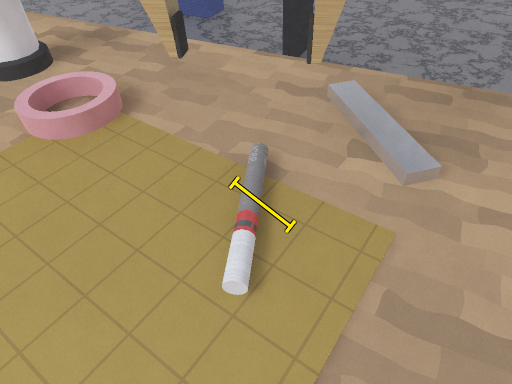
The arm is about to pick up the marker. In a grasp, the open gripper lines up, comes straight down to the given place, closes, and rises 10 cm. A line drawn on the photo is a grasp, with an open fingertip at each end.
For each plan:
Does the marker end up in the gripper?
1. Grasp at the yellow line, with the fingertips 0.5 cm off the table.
Yes.
